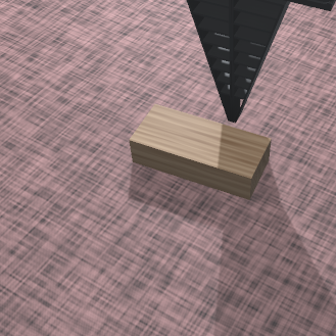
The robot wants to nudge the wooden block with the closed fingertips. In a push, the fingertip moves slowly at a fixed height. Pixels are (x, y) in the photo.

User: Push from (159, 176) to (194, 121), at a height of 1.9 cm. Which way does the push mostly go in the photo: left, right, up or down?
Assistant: up

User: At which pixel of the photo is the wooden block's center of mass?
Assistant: (200, 150)

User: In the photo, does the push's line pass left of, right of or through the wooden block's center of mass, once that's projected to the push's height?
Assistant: Left of it

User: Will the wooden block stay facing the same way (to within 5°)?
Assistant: No
